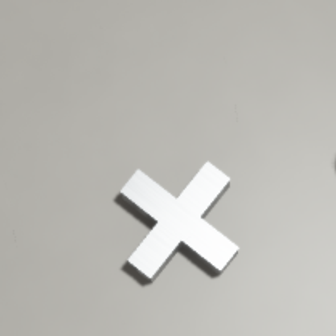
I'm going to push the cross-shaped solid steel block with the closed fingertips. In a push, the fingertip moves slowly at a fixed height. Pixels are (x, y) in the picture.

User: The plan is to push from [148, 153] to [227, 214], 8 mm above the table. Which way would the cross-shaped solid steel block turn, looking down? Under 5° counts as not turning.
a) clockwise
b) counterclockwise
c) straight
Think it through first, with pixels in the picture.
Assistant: In the picture, it goes mostly right.
The center of mass is at [179, 222].
The push's line passes above the center of mass.
Pushing right, above the center of mass, turns it clockwise.
Answer: a
